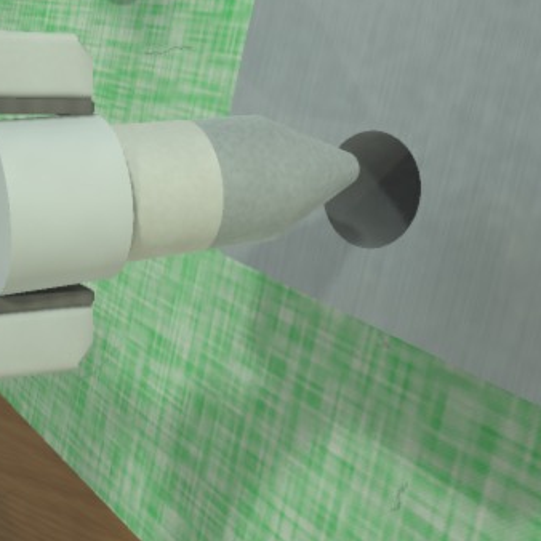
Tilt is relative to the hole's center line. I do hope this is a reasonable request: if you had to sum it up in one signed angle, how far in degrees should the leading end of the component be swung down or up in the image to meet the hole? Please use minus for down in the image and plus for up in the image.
-11°
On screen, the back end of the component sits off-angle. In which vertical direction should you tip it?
Up
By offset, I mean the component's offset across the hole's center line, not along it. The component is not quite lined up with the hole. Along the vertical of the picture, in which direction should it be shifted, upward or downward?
Downward
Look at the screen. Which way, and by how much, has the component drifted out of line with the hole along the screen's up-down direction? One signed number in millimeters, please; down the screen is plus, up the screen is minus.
-2 mm
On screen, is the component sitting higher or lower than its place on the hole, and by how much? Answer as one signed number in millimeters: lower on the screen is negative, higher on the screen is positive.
+2 mm
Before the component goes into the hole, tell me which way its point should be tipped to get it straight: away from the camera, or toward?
Away
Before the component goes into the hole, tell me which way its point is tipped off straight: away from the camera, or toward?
Toward
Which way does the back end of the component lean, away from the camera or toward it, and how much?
Away from the camera, 9 degrees.
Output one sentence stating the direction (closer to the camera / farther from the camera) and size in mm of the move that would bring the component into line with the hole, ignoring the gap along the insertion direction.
Move it 6 mm farther from the camera.
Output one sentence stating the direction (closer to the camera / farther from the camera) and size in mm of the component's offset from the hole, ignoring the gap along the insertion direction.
The component is 6 mm closer to the camera.
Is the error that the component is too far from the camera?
No
